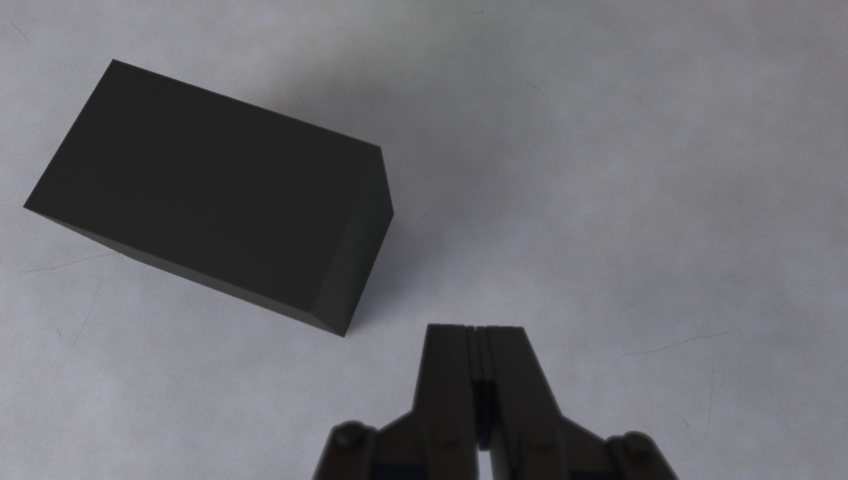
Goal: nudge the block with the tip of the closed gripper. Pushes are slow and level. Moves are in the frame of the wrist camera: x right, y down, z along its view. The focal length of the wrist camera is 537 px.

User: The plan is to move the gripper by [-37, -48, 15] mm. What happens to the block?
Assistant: It slides, and turns counterclockwise by about 15° (seen from above).

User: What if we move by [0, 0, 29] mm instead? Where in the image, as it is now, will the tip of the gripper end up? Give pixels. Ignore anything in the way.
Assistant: [464, 336]

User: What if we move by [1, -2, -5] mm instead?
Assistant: [480, 354]
